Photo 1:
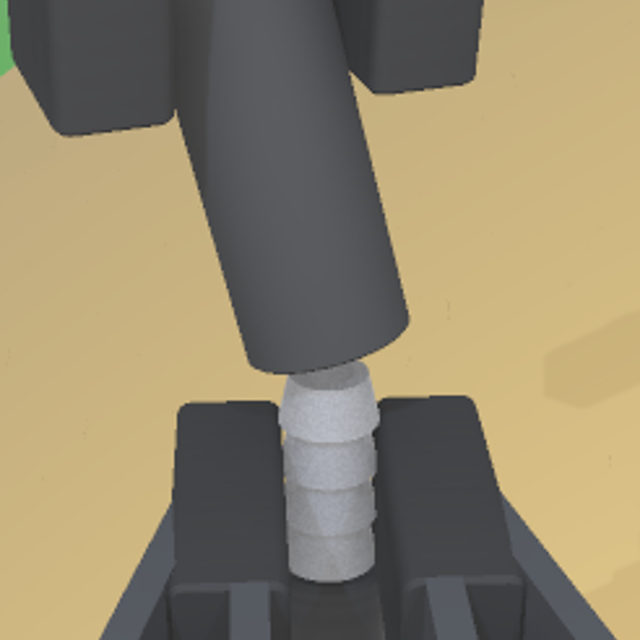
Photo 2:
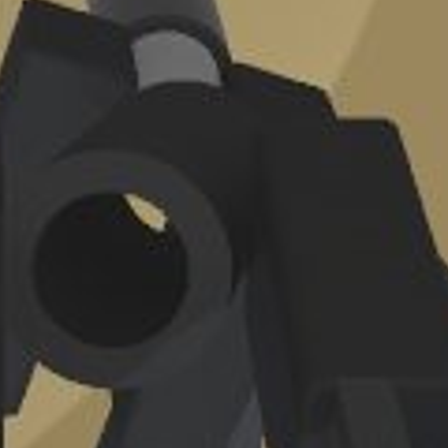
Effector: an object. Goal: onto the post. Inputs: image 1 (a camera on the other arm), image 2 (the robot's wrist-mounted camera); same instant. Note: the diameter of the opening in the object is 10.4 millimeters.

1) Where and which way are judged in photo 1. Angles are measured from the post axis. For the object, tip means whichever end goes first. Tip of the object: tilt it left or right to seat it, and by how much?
Left by 14°
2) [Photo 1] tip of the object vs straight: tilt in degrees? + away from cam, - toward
-7°
